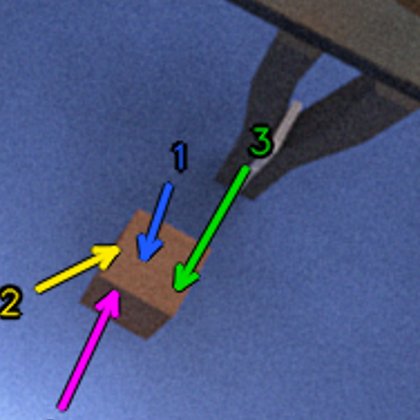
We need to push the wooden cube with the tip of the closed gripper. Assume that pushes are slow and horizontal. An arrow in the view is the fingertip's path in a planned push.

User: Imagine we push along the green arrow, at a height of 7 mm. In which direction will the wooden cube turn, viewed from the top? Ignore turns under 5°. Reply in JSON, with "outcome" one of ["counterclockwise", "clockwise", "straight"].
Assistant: {"outcome": "clockwise"}
